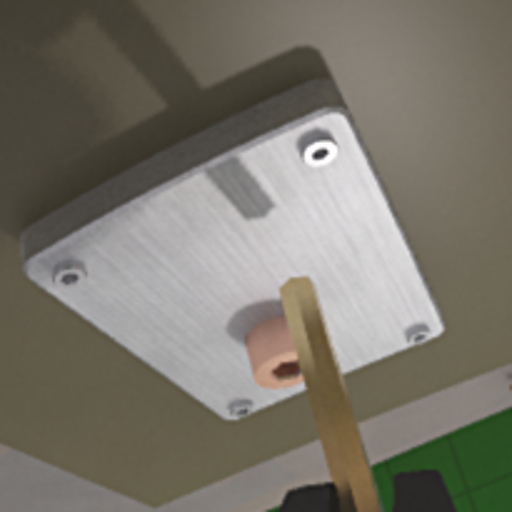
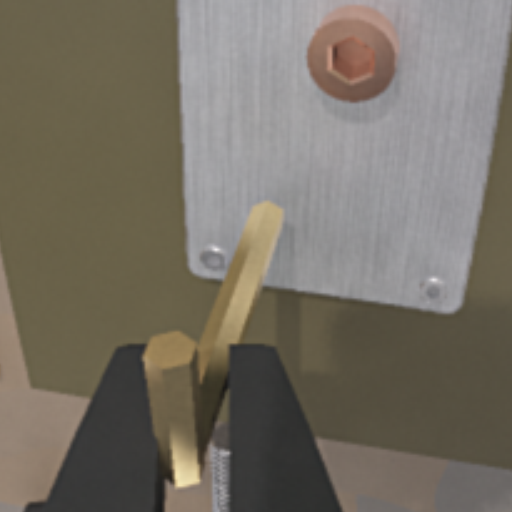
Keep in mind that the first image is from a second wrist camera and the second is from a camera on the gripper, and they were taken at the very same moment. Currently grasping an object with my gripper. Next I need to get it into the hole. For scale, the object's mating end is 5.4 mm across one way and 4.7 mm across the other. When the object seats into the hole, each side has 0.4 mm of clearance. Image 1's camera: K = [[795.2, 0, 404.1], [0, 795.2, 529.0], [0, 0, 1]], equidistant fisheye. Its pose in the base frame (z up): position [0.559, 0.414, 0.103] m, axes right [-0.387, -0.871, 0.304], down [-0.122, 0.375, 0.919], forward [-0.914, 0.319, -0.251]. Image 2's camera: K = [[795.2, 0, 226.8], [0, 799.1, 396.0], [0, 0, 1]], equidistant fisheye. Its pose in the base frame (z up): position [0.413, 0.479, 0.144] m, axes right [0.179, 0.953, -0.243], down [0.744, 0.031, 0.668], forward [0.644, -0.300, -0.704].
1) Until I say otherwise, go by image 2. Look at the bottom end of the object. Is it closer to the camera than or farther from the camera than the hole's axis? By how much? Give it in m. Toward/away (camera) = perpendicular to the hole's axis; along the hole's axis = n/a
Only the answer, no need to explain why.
farther, 0.0275 m

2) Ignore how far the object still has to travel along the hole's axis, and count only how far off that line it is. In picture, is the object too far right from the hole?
No

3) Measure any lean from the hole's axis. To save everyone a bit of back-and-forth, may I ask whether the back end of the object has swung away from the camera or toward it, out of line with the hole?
Away
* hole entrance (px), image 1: (289, 370)
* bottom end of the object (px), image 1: (296, 285)
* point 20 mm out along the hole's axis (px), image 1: (319, 473)
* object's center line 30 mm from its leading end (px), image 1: (350, 469)
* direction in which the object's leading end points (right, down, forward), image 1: [-0.28, -0.90, 0.33]
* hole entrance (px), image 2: (351, 61)
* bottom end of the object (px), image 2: (268, 213)
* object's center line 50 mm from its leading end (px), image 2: (175, 472)
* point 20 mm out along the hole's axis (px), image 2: (332, 114)
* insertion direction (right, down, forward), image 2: [0.24, -0.67, 0.70]
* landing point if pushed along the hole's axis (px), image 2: (270, 208)
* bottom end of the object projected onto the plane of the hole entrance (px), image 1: (293, 276)

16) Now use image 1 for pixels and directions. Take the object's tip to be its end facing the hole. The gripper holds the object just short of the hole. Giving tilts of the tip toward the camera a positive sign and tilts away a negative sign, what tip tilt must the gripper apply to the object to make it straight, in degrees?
+5°

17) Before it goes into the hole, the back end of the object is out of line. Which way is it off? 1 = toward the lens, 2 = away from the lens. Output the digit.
1
